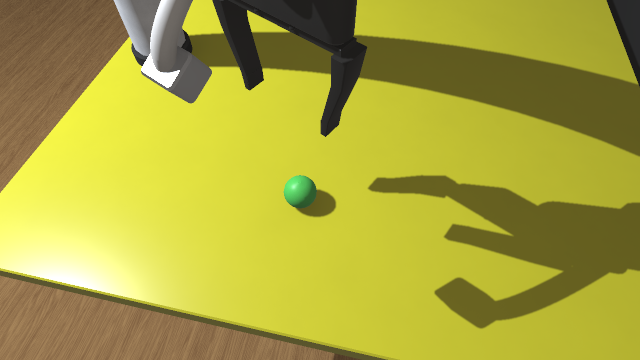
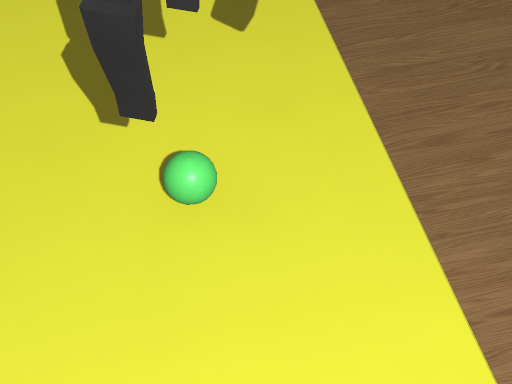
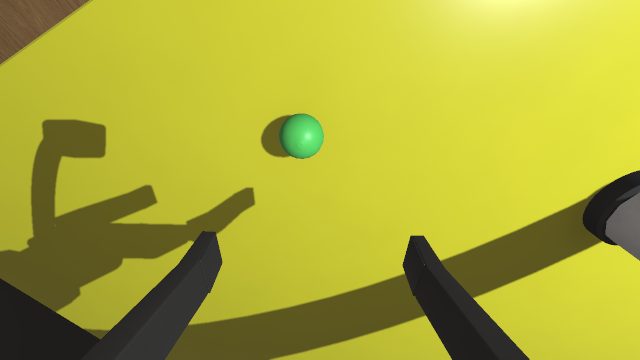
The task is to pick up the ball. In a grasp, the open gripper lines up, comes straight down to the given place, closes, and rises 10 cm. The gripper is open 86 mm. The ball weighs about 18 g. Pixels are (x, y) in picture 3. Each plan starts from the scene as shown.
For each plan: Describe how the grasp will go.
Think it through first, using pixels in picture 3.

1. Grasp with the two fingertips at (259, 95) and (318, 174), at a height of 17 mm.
Way in: clear.
The fingers overlap it by 21 mm from their tips.
Width at the pads: 38 mm
Once gripped, the pads press on it head-on.
Weight: about 18 g
Center of mass: (301, 136), 9 mm horizontally from the middle of where it's gripped
The pads can hold that.
Answer: It's held firmly, and lifts cleanly.

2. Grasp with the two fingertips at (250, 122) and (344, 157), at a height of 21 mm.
Way in: clear.
The fingers overlap it by 18 mm from their tips.
Width at the pads: 37 mm
Once gripped, the pads press on it about 10° from head-on.
Weight: about 18 g
Center of mass: (301, 136), 3 mm horizontally from the middle of where it's gripped
The pads can hold that.
Answer: It's held firmly, and lifts cleanly.

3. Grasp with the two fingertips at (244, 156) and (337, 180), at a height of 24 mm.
Way in: clear.
Between the pads: nothing. They close 2 mm to the side of it.
Answer: The fingers miss it, and close on air.

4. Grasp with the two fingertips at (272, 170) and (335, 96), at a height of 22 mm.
Way in: clear.
The fingers overlap it by 16 mm from their tips.
Width at the pads: 36 mm
Once gripped, the pads press on it about 10° from head-on.
Weight: about 18 g
Center of mass: (301, 136), 1 mm horizontally from the middle of where it's gripped
The pads can hold that.
Answer: It's held firmly, and lifts cleanly.

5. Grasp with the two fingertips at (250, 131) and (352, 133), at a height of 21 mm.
Way in: clear.
The fingers overlap it by 17 mm from their tips.
Width at the pads: 37 mm
Once gripped, the pads press on it about 10° from head-on.
Weight: about 18 g
Center of mass: (301, 136), 4 mm horizontally from the middle of where it's gripped
The pads can hold that.
Answer: It's held firmly, and lifts cleanly.

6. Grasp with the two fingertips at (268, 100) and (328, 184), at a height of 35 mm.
Way in: clear.
The fingers overlap it by 3 mm from their tips.
They meet a corner or a slope.
That's too steep for friction to hold.
Answer: It slips out of the fingers as they lift.

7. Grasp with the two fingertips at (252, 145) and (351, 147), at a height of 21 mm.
Way in: clear.
The fingers overlap it by 17 mm from their tips.
Width at the pads: 37 mm
Once gripped, the pads press on it about 10° from head-on.
Weight: about 18 g
Center of mass: (301, 136), 8 mm horizontally from the middle of where it's gripped
The pads can hold that.
Answer: It's held firmly, and lifts cleanly.

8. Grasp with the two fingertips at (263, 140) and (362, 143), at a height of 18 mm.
Way in: clear.
The fingers overlap it by 20 mm from their tips.
Width at the pads: 37 mm
Once gripped, the pads press on it head-on.
Weight: about 18 g
Center of mass: (301, 136), 5 mm horizontally from the middle of where it's gripped
The pads can hold that.
Answer: It's held firmly, and lifts cleanly.
